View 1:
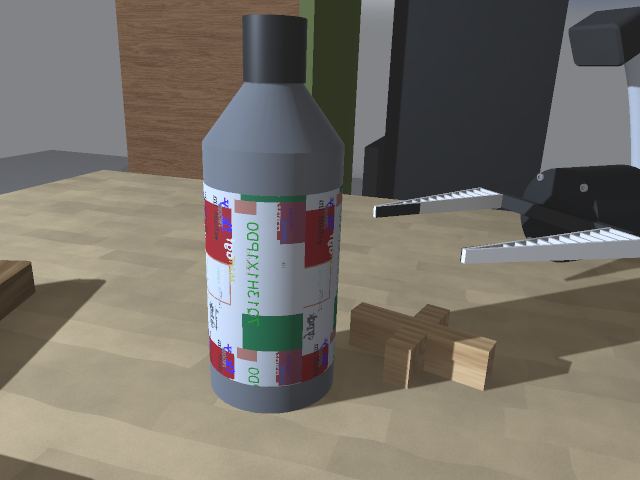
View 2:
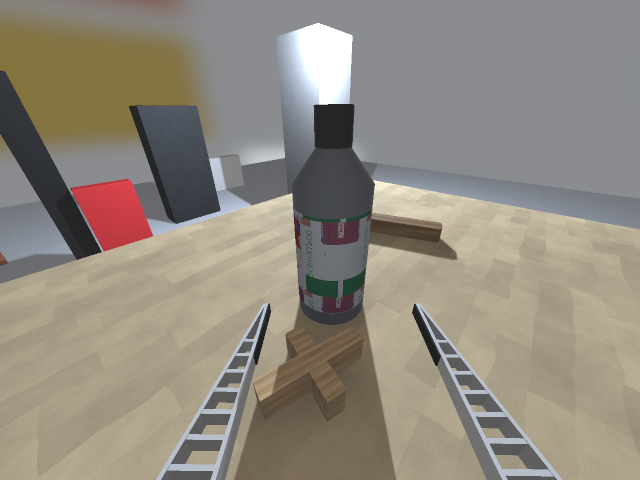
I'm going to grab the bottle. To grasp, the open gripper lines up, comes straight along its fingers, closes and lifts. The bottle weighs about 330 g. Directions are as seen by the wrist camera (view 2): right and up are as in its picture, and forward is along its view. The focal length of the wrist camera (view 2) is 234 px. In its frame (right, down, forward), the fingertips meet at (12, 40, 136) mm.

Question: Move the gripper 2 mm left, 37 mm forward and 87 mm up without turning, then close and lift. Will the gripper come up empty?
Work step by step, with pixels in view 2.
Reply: Open fingertips: (278, 177) and (390, 176)
Their height above the table: 131 mm
Way in: clear.
The fingers overlap it by 20 mm from their tips.
They meet a corner or a slope.
That's too steep for friction to hold.
Answer: Yes

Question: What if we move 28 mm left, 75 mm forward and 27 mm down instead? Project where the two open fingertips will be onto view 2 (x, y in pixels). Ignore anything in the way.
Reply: (256, 313) and (348, 313)

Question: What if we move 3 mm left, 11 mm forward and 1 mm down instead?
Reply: (269, 305) and (401, 305)
